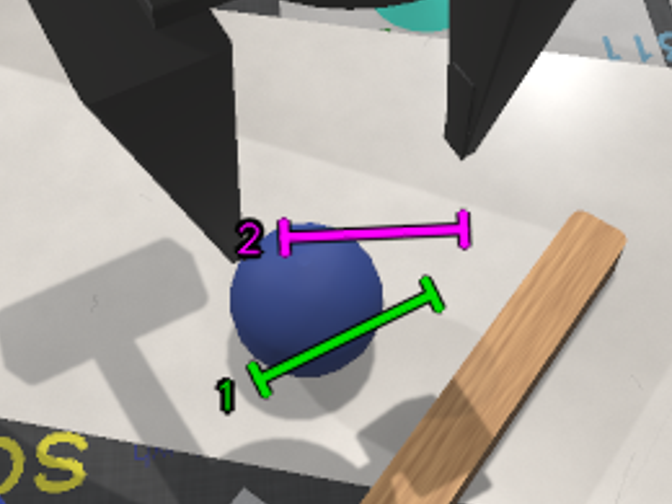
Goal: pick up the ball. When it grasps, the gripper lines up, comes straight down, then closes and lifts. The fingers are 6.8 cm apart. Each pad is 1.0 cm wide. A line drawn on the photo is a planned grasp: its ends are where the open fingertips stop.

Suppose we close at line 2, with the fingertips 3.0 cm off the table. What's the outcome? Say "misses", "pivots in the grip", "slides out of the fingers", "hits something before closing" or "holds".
hits something before closing
